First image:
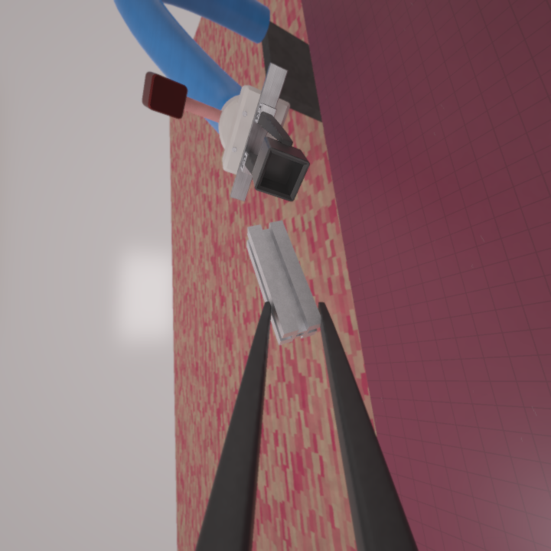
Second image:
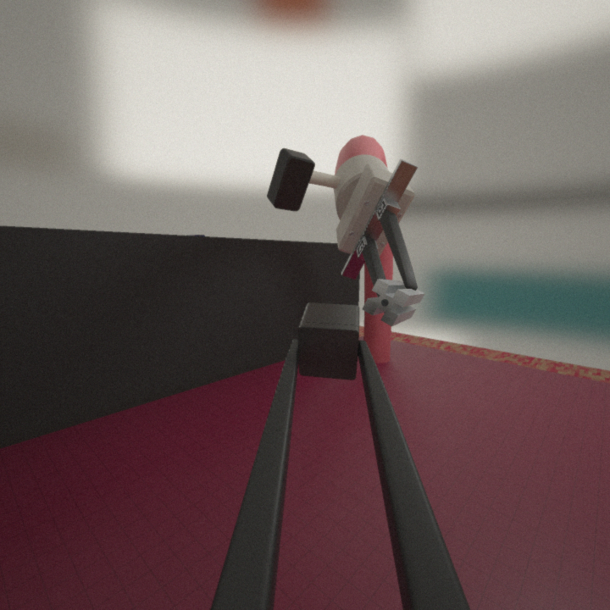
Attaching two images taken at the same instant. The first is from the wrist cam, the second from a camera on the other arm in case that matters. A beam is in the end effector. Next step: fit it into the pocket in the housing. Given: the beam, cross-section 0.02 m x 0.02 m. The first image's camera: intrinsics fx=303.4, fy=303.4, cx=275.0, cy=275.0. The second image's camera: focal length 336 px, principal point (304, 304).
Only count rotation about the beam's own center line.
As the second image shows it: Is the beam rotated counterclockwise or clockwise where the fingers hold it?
Counterclockwise

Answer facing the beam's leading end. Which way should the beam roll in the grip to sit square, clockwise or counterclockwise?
Clockwise

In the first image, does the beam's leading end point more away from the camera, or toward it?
Away

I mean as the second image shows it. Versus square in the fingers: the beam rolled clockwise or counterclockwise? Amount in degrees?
Counterclockwise, 8 degrees

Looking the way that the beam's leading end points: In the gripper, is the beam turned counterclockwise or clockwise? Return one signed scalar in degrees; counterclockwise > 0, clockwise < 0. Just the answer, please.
-8
